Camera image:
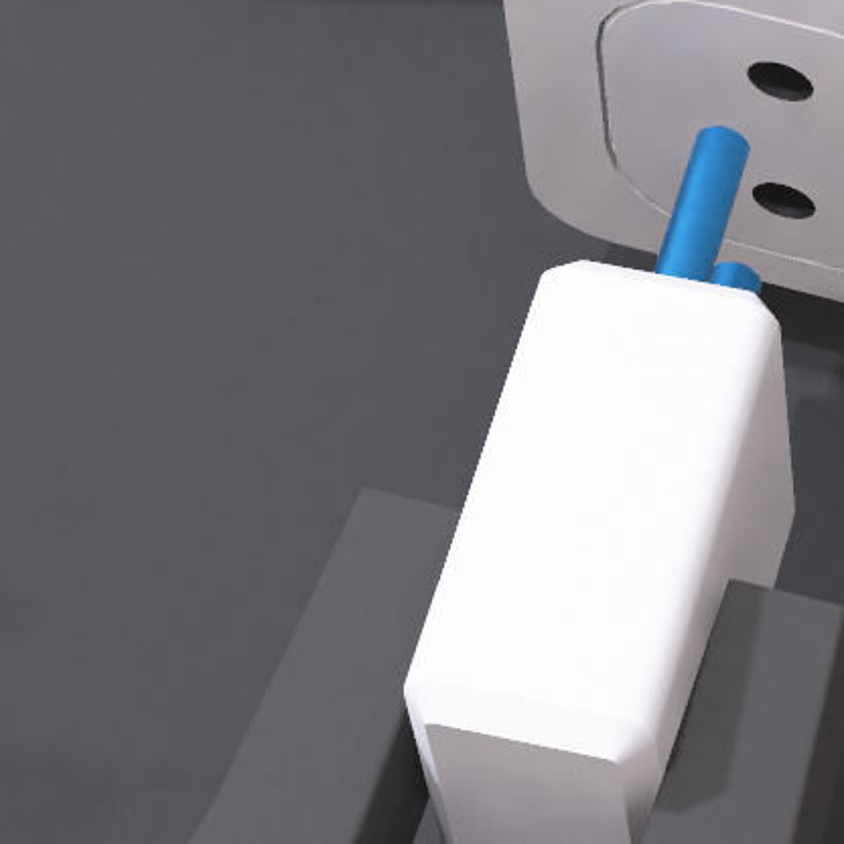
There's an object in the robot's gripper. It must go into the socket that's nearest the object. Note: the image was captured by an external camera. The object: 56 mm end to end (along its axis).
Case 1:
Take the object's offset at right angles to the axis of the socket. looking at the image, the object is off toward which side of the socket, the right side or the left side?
the left side

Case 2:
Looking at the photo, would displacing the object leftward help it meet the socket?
No

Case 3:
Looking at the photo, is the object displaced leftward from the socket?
Yes

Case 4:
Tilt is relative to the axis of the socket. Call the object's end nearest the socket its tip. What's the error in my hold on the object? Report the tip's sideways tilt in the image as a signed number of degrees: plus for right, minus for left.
-2°

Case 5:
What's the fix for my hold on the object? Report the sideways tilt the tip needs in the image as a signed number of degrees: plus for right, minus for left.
2°

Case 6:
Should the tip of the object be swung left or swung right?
It should be swung right.

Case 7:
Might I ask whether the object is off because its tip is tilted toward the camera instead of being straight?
No

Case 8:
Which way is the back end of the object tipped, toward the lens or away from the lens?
Toward the lens

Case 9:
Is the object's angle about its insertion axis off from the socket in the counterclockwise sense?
Yes.

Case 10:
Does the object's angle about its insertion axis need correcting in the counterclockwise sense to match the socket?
No.

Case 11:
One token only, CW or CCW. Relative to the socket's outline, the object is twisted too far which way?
CCW
